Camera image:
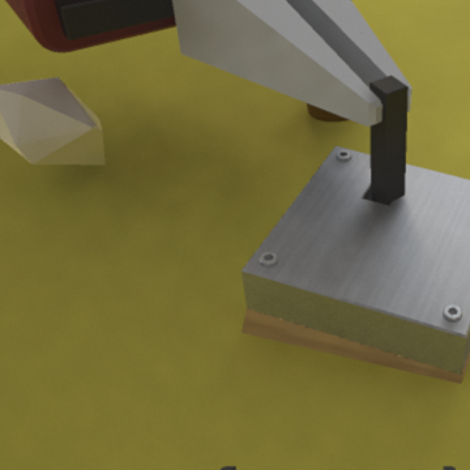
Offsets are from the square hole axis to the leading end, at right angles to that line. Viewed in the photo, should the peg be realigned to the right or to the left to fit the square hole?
Left
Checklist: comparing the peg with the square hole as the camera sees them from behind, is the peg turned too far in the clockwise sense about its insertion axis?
Yes
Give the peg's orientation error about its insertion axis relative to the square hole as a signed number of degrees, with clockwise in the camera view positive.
33°
